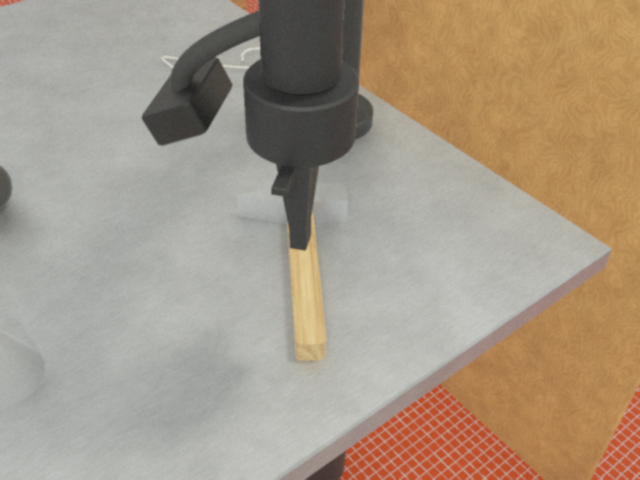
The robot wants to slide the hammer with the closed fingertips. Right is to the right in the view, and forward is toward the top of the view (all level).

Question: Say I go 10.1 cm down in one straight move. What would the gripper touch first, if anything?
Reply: Nothing
